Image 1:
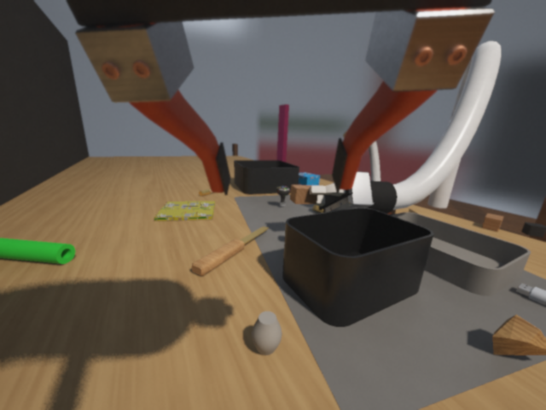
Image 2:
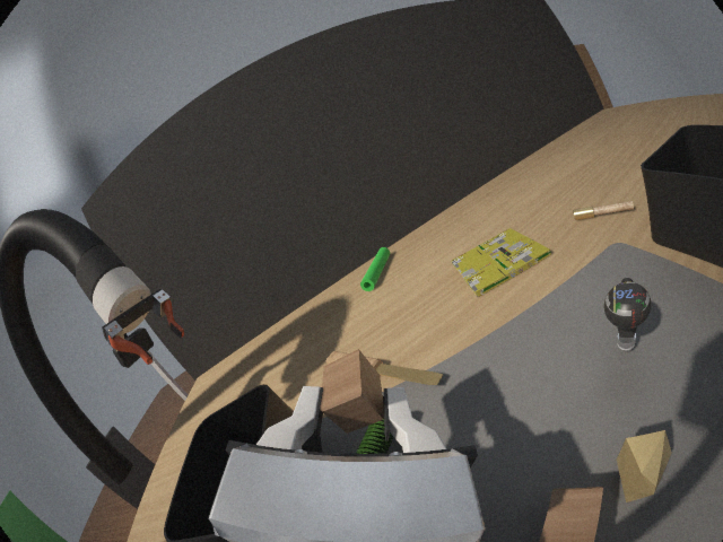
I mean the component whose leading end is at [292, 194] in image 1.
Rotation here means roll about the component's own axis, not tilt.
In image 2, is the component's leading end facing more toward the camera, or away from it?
Away

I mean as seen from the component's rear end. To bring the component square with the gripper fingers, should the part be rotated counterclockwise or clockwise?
Clockwise

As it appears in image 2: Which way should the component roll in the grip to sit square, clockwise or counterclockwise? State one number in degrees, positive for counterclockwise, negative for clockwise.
-31
